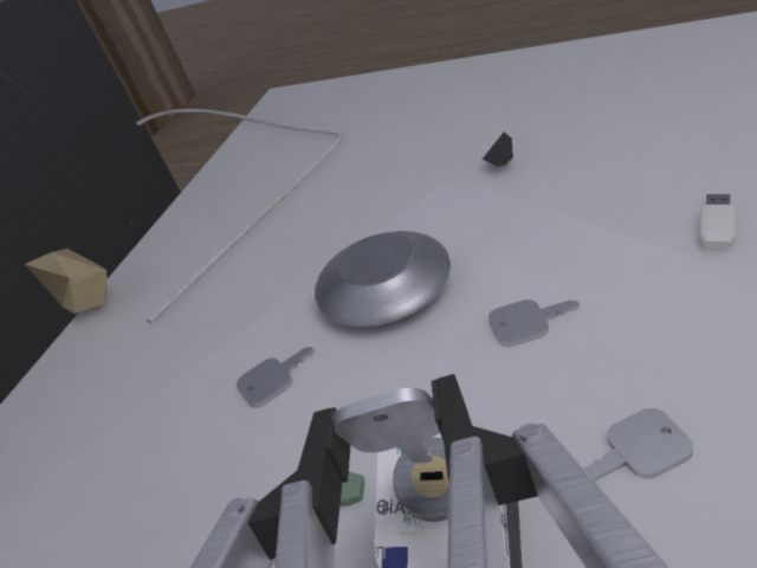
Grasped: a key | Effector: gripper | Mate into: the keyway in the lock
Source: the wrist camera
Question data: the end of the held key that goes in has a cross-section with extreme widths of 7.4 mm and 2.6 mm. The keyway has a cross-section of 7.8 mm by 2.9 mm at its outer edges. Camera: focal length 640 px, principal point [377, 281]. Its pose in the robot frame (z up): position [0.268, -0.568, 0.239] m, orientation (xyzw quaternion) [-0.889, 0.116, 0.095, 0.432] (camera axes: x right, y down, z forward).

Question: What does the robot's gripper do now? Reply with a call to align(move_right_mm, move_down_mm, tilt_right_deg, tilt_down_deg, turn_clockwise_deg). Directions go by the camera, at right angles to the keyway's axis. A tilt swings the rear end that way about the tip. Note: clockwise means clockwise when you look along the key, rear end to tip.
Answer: align(-1.2, 2.2, 5, 0, 11)
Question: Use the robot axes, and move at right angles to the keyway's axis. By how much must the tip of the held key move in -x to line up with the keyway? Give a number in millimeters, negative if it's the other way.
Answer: 1.6
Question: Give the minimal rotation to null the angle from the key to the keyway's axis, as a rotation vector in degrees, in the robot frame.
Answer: [1, 4, 1]
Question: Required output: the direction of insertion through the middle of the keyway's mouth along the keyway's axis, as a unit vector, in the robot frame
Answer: [0.07, 0.27, -0.96]
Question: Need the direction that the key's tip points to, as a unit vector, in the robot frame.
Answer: [0.15, 0.25, -0.96]
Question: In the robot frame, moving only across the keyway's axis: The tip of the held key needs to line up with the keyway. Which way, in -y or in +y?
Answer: -y
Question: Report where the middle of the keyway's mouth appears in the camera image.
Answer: [431, 476]
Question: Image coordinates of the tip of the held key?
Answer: [427, 458]
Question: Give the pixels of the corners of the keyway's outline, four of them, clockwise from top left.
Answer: [419, 472], [443, 470], [443, 480], [419, 481]
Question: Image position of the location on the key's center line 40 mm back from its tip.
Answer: [380, 412]
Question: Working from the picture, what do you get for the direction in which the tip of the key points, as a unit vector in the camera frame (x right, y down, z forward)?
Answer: [0.37, 0.52, 0.77]
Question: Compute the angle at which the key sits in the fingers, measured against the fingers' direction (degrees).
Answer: 62 degrees
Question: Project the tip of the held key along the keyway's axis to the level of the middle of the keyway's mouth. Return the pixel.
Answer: [434, 468]
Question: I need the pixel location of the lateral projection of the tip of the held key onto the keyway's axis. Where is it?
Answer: [423, 465]
